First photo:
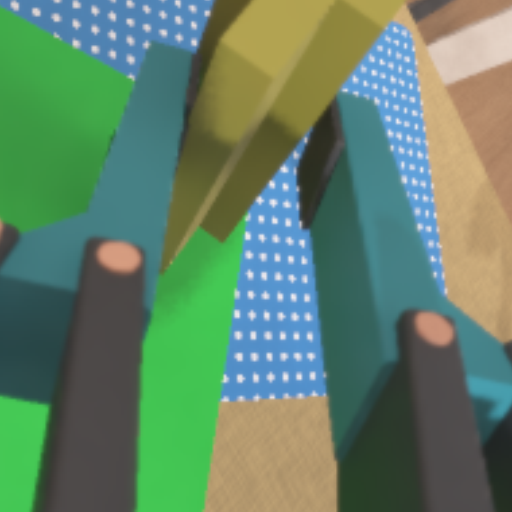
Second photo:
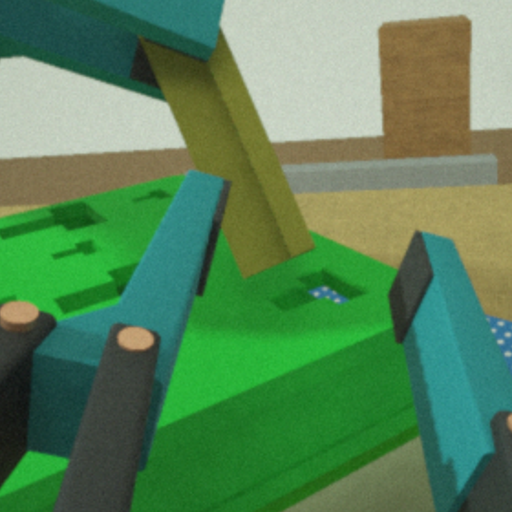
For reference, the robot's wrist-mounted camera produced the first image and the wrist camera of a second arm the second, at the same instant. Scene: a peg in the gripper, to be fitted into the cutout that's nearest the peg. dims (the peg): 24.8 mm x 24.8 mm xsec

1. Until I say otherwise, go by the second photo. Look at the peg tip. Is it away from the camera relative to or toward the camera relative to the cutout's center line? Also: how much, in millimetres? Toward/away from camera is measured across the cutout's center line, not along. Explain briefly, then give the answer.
The second photo: leading end at [279, 263], cutout at [310, 291]
The first photo: leading end at [176, 229], cutout at [143, 195]
Let g be the gap along the axis, d the offset away from the second photo's camera, and s the offset to the right in the second photo
s ≈ -9.6 mm
In the second photo it looks 10.0 mm out along the axis: 0.9 g + 0.43 d + 0.01 s = 10.0
In the first photo it looks 11.5 mm across the axis (down is positive): -0.93 d - 0.37 s = 11.5
Solving: g = 15.3 mm, d = -8.5 mm
Answer: 8.5 mm toward
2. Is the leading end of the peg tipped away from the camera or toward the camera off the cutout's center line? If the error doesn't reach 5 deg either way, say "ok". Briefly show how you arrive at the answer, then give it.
If it were straight, the peg would be seen about 67° from end-on
It's seen about 91° from end-on
Its back end leans 91 - 67 = 24° away from the camera, so its leading end points toward the camera
Answer: toward
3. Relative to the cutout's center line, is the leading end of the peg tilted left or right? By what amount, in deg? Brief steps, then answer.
Leading end at [279, 263]
50 mm back along its center line: [218, 123]
If it were straight, that would be at [259, 108]
The difference has a component of 46.4 px left
At about 3.22 px/mm, that's 46.4 / 3.22 = 14.4 mm
Its back end leans asin(14.4 / 50) = 17° that way, so its leading end points right
Answer: 17 deg right
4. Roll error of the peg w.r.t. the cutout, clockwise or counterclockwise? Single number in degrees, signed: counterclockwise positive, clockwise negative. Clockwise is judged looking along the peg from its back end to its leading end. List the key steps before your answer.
Across its leading end, its midline runs from [244, 278] to [313, 248]
Matched to the cutout, that would run from [246, 277] to [310, 250]
So it's rolled about 24° clockwise
Answer: -24
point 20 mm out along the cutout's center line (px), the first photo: [186, 179]
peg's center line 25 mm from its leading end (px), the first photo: [191, 200]
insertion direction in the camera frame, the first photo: [-0.67, 0.26, 0.70]
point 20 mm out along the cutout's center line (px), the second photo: [305, 237]
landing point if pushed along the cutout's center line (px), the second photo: [284, 305]
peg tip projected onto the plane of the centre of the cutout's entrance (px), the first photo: [143, 239]
